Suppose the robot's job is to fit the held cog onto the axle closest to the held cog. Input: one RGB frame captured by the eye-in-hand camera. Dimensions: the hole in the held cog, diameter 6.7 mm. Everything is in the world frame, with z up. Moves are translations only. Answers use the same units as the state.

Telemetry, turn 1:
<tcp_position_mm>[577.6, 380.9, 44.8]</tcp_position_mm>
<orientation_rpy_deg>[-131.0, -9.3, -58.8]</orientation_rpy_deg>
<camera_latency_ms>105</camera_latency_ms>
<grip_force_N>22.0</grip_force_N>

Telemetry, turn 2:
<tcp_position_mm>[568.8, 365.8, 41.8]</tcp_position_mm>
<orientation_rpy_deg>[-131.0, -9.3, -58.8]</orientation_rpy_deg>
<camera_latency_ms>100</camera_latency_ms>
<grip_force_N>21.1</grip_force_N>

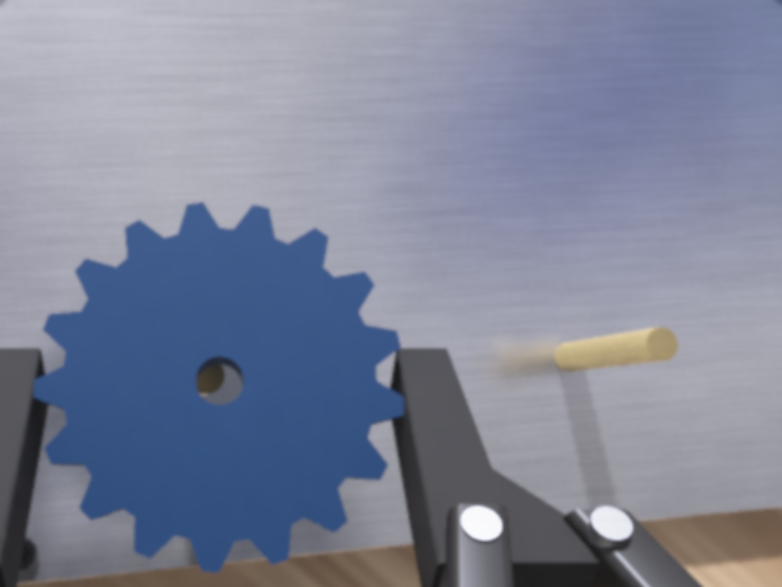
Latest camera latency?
100 ms
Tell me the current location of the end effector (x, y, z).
[568.8, 365.8, 41.8]
